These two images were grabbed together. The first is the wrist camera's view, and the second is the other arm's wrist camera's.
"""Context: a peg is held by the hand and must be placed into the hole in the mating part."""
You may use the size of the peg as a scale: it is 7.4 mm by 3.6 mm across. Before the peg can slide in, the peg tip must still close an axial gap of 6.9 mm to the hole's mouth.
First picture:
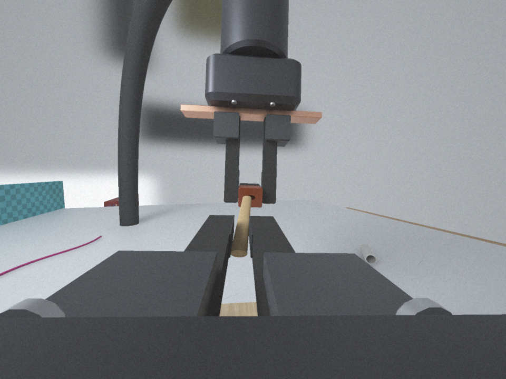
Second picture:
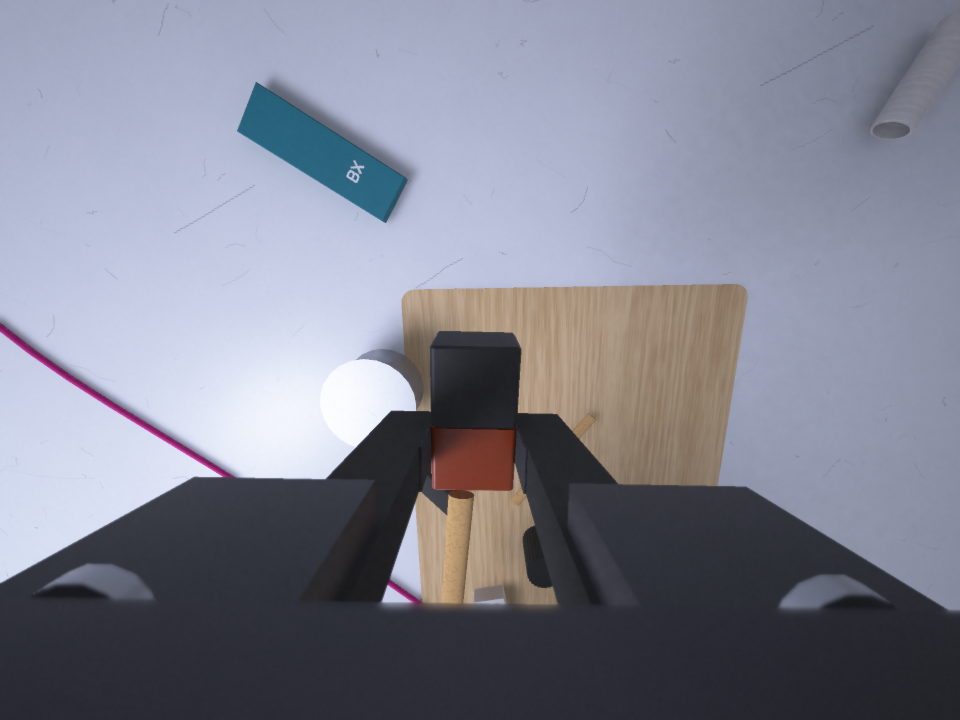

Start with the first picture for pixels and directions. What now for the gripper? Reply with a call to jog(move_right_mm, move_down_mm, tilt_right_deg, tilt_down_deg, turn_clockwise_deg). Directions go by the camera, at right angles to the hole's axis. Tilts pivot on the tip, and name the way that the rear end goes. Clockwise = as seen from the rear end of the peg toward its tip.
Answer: jog(3.1, 1.3, 4, -6, 0)

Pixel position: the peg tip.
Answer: (247, 197)

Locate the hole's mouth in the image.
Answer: (250, 197)

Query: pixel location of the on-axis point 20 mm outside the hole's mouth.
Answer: (251, 202)

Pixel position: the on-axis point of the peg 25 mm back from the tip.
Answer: (245, 207)

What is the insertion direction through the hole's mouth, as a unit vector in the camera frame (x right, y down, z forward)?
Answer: [-0.05, -0.14, 0.99]

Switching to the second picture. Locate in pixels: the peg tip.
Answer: (461, 494)

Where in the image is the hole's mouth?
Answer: (473, 471)

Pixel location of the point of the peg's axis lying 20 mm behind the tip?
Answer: (457, 544)

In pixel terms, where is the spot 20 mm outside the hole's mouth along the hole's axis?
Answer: (471, 528)

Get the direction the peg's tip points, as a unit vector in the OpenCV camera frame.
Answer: [0.08, -0.92, -0.39]

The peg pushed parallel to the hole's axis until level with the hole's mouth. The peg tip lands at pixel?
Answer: (461, 473)

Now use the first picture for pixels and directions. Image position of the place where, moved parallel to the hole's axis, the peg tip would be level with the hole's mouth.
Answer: (247, 196)
